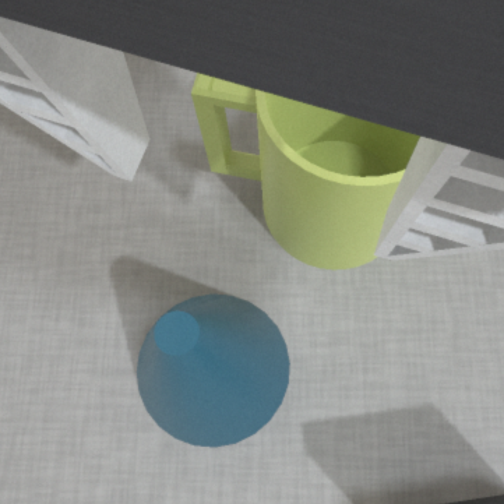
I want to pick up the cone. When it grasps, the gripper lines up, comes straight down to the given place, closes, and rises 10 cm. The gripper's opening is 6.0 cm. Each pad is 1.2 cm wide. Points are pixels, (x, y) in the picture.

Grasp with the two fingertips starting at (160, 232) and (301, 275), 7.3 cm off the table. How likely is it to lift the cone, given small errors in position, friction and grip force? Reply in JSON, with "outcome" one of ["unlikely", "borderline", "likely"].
{"outcome": "unlikely"}
